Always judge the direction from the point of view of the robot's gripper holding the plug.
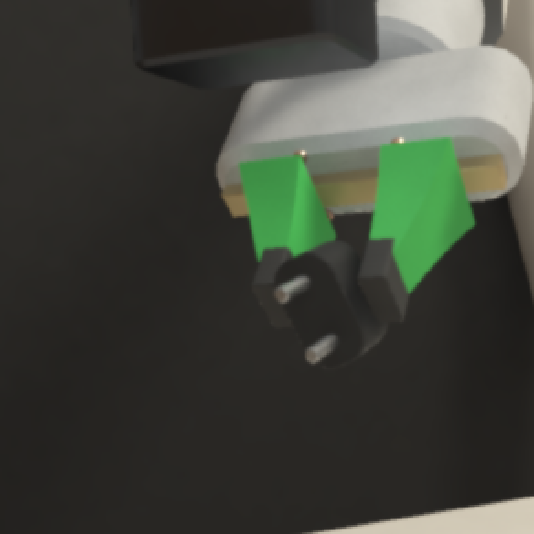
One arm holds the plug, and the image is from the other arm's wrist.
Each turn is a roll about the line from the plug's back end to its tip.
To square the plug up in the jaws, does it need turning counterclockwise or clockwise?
Counterclockwise

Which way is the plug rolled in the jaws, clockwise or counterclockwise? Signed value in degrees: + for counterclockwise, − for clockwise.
-20
